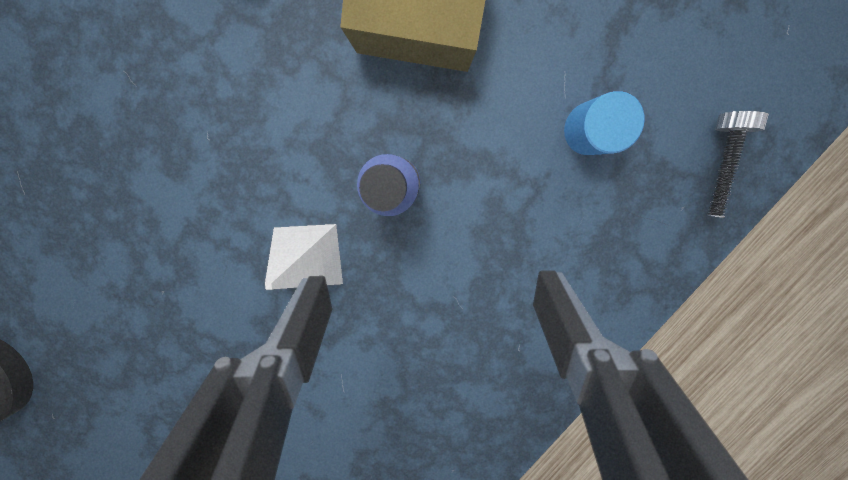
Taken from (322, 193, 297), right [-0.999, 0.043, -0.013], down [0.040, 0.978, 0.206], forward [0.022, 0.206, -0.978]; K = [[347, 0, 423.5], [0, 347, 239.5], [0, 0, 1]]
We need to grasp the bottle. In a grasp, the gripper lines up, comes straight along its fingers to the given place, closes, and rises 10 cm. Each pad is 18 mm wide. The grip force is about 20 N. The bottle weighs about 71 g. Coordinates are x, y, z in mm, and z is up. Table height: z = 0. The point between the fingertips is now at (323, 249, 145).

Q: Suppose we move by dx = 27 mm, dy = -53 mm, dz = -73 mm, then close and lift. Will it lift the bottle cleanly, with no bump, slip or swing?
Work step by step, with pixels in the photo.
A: Open fingertips: (311, 175) and (460, 171)
Their height above the table: 72 mm
Way in: clear.
The fingers overlap it by 20 mm from their tips.
Width at the pads: 31 mm
Once gripped, the pads press on it about 30° from head-on.
Weight: about 71 g
Center of mass: (391, 184)
The pads can hold that.
Answer: Yes.
